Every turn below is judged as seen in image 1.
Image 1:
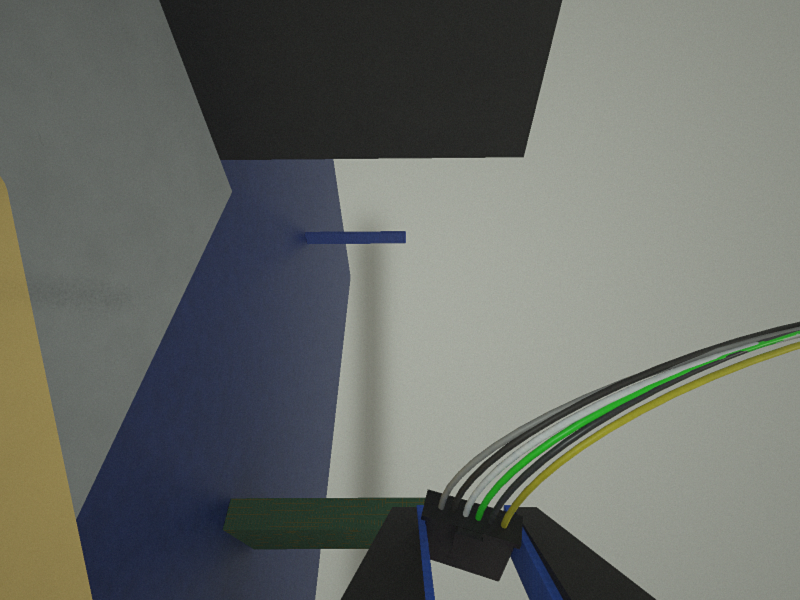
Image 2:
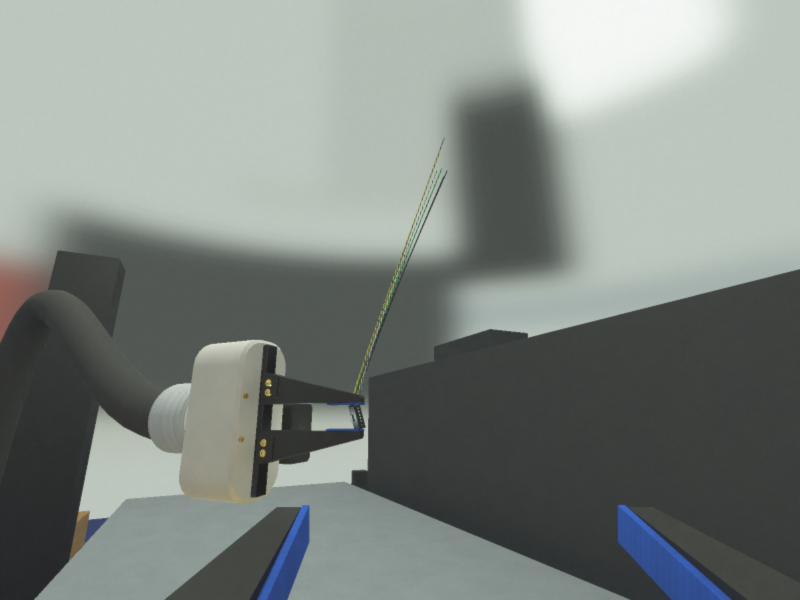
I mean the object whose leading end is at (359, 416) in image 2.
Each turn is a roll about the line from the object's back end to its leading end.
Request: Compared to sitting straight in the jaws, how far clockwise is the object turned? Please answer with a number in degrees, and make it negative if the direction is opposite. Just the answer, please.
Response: 17
